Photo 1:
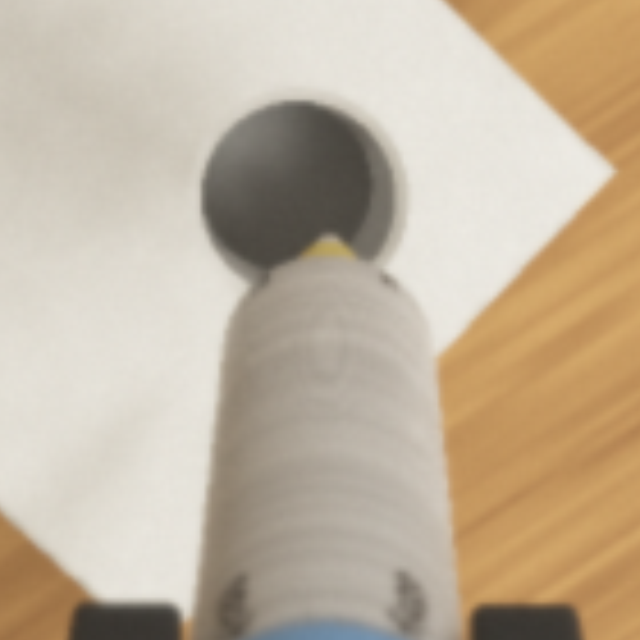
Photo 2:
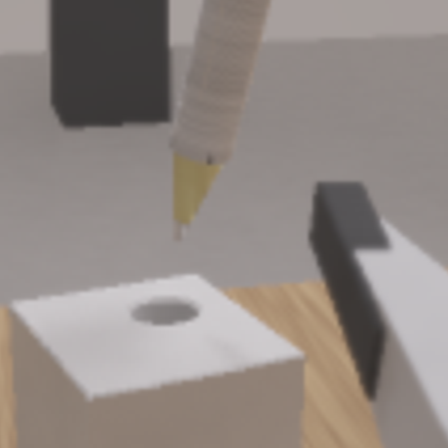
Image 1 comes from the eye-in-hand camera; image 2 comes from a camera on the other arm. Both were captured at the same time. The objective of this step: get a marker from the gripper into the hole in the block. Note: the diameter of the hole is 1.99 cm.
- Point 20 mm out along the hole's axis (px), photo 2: [164, 244]
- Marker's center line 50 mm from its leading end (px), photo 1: [327, 458]
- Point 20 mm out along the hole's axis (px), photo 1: [307, 209]
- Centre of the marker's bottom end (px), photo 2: [177, 241]
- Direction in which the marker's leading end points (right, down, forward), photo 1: [-0.01, -0.43, 0.90]
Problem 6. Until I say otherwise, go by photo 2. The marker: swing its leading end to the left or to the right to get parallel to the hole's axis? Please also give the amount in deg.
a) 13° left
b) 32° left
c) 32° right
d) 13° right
d
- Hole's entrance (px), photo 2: [164, 309]
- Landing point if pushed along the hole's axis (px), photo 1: [318, 231]
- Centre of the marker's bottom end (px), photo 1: [328, 243]
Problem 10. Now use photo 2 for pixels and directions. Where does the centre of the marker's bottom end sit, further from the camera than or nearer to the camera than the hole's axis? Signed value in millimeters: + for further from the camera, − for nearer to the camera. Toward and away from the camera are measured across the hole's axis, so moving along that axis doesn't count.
0.6
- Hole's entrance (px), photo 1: [298, 199]
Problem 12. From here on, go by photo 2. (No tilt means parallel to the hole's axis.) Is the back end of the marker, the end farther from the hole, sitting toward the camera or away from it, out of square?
Toward the camera
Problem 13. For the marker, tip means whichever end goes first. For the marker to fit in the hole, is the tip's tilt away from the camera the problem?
Yes
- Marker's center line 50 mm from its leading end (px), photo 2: [217, 78]
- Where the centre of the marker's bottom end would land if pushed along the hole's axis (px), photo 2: [177, 309]
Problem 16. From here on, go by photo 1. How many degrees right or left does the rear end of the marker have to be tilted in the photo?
3° right.
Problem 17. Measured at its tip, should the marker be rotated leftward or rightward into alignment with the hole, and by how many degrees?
Leftward, 3°
